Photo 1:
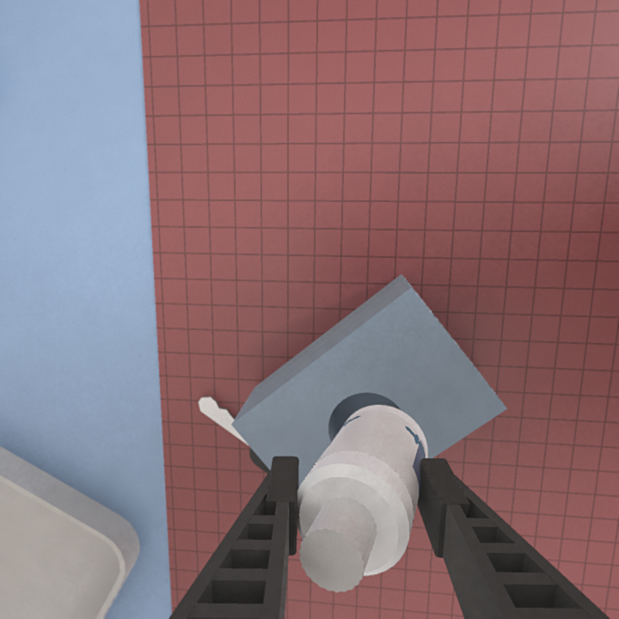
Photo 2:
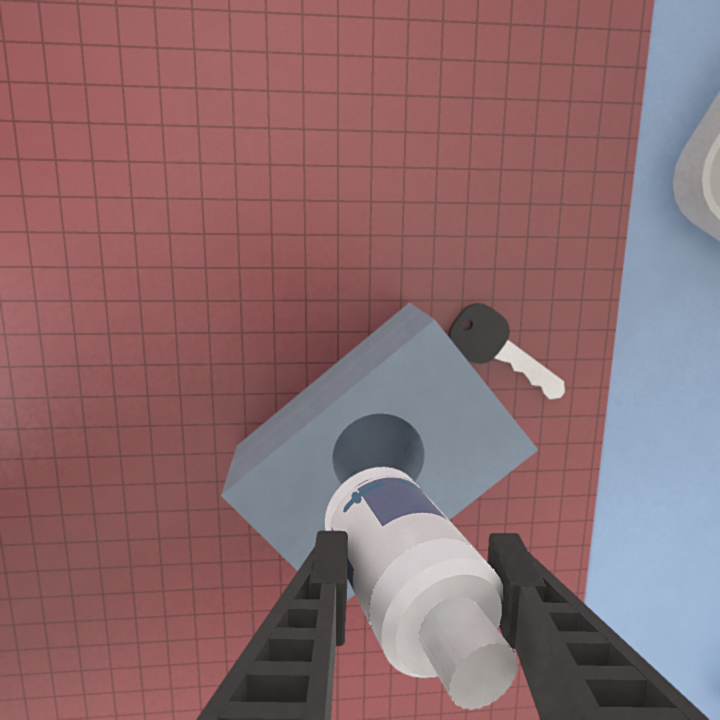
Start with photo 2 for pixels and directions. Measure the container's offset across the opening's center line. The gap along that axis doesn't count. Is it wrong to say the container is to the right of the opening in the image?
Yes

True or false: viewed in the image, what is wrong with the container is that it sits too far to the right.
False

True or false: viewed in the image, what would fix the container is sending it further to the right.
True

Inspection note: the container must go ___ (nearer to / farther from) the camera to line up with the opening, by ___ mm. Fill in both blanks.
Nearer to, 4.0 mm

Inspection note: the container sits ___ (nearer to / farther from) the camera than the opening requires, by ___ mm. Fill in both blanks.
Farther from, 4.0 mm

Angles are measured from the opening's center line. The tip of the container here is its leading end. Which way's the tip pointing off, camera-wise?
Toward the camera.

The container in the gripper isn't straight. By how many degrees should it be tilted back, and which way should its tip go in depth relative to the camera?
6°, tip away from the camera

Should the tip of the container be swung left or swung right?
It should be swung right.
